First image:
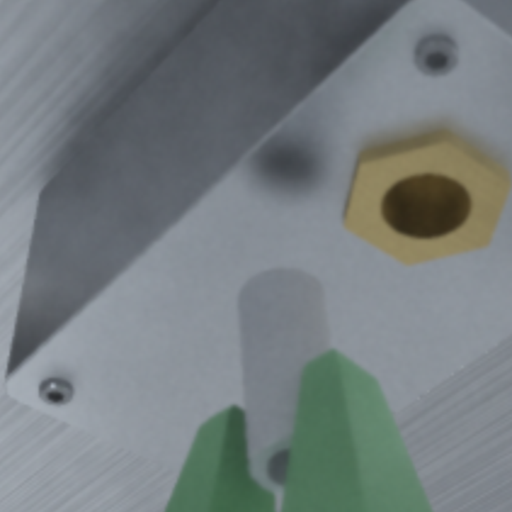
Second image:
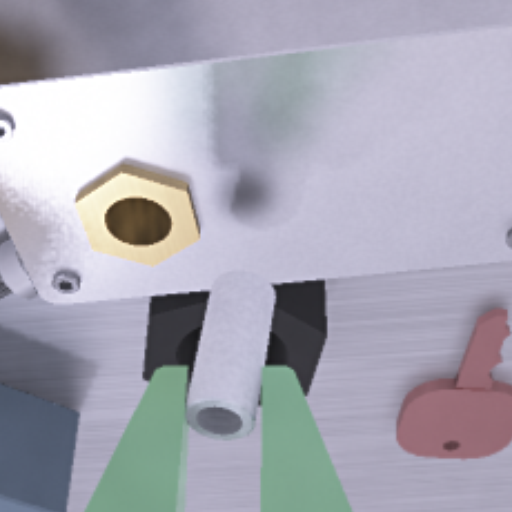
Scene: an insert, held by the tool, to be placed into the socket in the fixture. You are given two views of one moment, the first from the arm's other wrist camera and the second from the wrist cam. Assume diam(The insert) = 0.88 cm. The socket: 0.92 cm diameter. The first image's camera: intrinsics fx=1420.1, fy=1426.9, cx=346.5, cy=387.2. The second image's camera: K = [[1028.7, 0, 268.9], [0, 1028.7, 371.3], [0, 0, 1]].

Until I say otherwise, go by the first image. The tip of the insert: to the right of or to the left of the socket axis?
Left
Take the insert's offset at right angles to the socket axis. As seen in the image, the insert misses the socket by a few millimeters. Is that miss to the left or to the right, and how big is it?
To the left, 14.6 mm
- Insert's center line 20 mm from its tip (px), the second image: [221, 410]
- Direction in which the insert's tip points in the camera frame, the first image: [-0.10, -0.74, 0.67]
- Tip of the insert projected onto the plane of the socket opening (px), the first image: [283, 242]
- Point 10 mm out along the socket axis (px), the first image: [429, 280]
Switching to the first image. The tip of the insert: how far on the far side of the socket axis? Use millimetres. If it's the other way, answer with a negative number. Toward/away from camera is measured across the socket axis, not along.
5.1
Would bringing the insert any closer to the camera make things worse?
No
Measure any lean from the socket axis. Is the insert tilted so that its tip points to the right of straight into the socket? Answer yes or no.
no
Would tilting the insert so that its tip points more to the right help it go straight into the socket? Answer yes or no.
yes
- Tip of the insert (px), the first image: [281, 300]
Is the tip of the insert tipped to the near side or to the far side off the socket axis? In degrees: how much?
Far side, 4°
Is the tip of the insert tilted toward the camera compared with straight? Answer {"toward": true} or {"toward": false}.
{"toward": false}
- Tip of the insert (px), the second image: [243, 293]
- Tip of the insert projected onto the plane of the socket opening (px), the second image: [244, 251]
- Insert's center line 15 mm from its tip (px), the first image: [292, 412]
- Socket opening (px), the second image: [138, 222]
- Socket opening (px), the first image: [426, 206]
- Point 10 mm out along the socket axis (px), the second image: [132, 275]
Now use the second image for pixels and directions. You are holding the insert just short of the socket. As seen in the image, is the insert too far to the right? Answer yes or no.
Yes
